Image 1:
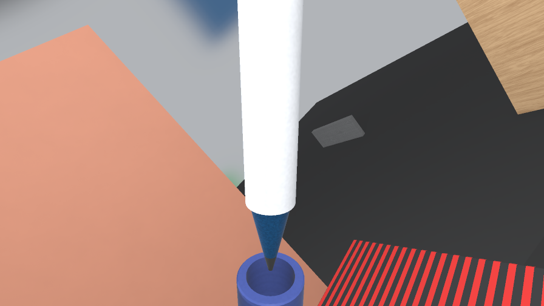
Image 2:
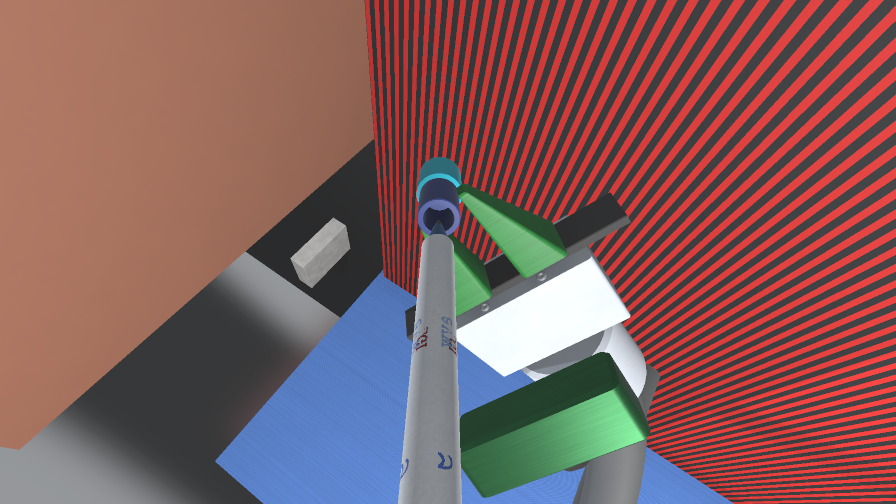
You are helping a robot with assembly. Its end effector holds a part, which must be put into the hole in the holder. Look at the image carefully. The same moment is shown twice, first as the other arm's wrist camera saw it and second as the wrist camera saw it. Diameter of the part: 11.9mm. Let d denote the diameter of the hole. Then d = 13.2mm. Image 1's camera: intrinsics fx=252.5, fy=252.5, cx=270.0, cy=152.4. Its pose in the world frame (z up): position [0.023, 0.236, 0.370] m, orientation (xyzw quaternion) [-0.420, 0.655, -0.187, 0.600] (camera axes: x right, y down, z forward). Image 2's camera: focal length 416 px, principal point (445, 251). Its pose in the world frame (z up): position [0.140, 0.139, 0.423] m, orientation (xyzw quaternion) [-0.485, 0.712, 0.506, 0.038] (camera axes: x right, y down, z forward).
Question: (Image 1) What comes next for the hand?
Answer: It's lined up and straight, so guide it straight in.
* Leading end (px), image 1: (270, 269)
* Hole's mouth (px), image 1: (270, 274)
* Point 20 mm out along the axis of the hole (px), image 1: (270, 210)
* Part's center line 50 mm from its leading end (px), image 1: (270, 72)
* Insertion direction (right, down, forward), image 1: [0.00, 0.94, 0.35]
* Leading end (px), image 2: (438, 221)
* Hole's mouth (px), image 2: (438, 218)
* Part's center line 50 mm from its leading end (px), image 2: (436, 297)
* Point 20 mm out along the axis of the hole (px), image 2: (437, 243)
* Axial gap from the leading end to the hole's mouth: 0.002 m
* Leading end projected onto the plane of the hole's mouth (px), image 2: (438, 218)
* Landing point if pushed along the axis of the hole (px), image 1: (270, 274)
